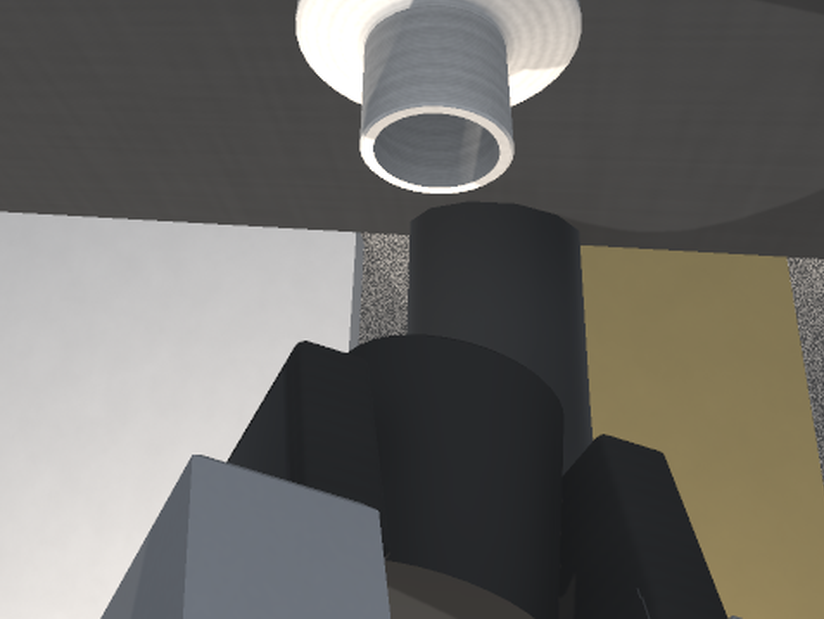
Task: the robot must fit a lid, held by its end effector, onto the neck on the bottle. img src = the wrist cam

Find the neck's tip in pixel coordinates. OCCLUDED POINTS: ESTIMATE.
[435, 151]
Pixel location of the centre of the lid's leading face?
[446, 395]
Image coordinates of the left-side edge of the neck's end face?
[359, 150]
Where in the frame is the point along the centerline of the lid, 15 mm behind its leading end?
[431, 537]
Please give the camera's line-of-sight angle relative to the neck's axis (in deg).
53 degrees
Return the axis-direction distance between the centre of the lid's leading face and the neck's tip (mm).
32.1 mm
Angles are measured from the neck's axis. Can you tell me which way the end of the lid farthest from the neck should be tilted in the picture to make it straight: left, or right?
Right
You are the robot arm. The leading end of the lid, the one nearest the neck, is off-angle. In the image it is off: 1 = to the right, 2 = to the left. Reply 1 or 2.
1
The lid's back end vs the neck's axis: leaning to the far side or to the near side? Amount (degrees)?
near side, 4 degrees
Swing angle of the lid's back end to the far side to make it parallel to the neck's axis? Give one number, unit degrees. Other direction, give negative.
4
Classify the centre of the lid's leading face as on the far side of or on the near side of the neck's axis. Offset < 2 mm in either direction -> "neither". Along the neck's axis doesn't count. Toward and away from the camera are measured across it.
neither
